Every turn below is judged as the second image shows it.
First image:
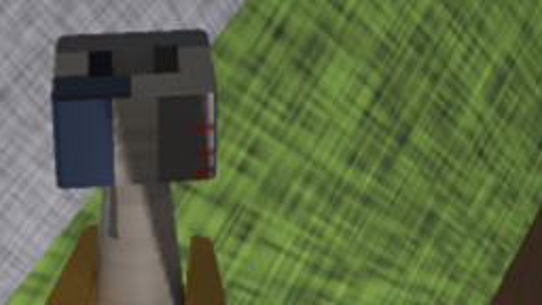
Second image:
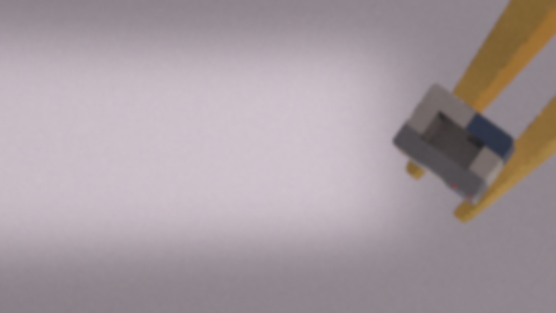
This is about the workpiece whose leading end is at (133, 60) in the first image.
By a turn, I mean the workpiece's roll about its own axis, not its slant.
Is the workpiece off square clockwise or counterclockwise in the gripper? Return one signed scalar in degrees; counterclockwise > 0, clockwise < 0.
+7
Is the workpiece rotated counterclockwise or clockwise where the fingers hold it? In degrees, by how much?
7° counterclockwise
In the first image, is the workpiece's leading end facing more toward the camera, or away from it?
toward
